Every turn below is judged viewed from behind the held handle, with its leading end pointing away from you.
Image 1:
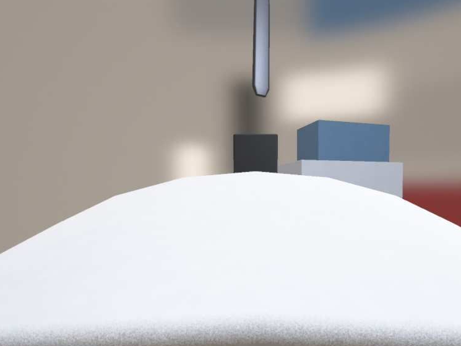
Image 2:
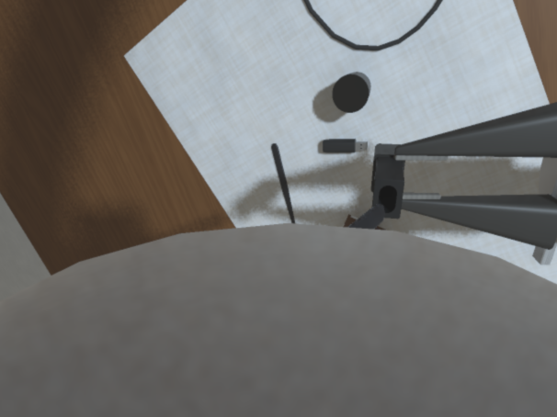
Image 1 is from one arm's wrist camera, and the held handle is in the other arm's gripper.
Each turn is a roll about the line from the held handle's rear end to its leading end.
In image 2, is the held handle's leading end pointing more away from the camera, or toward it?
away
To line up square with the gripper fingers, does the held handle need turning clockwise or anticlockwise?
clockwise
